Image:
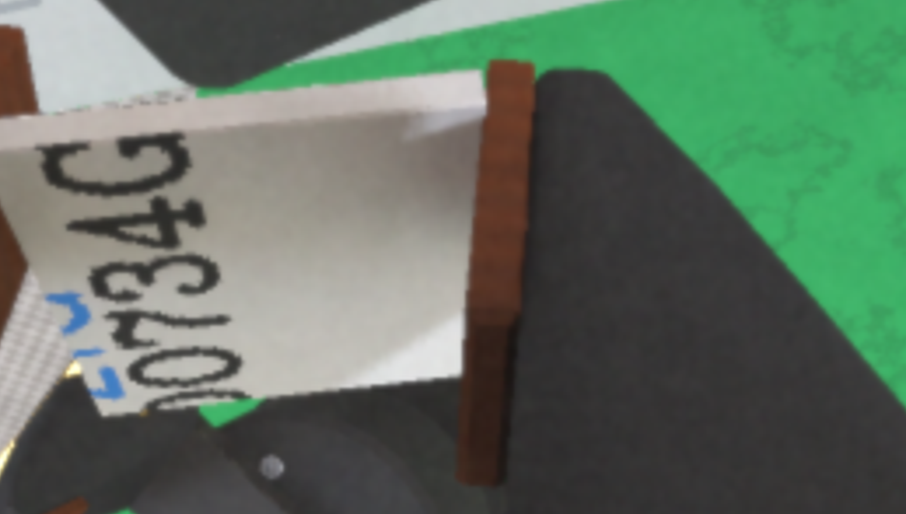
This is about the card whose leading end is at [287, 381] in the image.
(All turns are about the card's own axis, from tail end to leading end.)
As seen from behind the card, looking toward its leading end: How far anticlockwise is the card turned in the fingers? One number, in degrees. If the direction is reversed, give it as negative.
12

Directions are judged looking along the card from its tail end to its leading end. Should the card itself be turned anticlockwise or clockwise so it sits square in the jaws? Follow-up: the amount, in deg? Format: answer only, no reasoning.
Clockwise, 12°

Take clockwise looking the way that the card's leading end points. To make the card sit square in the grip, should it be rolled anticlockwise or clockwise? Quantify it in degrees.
Clockwise, 12°

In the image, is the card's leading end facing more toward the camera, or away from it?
Away
